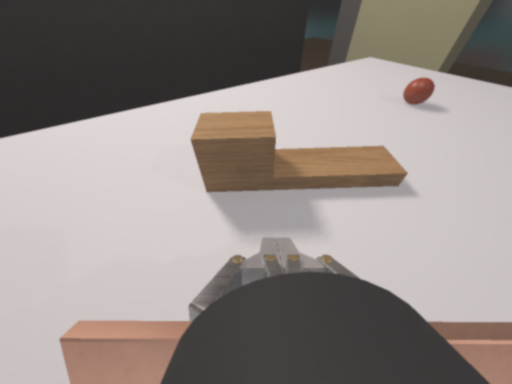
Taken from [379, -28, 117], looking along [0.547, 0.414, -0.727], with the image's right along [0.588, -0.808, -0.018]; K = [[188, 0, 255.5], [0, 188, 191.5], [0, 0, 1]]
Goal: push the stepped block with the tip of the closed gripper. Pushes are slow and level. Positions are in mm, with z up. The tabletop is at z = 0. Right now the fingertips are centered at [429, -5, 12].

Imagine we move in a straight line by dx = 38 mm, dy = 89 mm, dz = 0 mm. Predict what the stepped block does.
It slides, and turns clockwise by about 20° (seen from above).

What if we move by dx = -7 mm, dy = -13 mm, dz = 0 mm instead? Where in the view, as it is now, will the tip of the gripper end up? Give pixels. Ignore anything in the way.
[290, 268]
